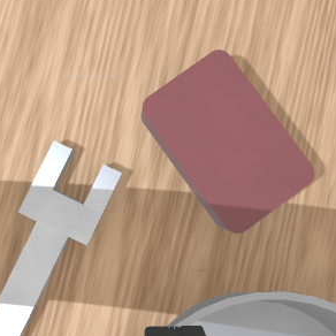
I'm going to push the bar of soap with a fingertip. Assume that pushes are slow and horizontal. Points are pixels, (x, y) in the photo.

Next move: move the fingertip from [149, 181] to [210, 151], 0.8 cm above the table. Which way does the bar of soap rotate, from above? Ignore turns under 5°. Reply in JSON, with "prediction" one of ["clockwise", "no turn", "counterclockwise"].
{"prediction": "no turn"}
